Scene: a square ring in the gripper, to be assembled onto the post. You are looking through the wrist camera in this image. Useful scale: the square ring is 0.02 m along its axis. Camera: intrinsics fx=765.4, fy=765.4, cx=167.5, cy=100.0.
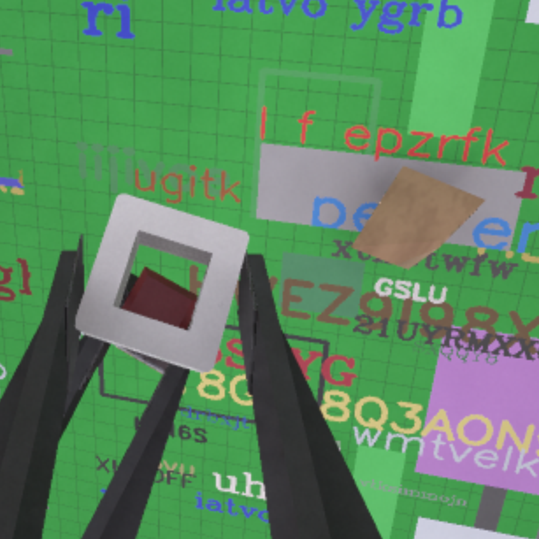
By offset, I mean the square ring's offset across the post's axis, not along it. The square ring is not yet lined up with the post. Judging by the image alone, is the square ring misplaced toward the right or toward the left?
Toward the right
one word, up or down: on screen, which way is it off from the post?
up
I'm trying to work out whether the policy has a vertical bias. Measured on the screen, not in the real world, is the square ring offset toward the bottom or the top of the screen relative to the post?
Top
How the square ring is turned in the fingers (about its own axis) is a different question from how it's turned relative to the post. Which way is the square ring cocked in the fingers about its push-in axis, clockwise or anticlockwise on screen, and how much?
clockwise, 16°
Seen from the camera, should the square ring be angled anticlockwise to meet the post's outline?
No
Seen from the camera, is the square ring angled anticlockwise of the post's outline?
Yes
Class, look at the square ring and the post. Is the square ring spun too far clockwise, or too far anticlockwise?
anticlockwise
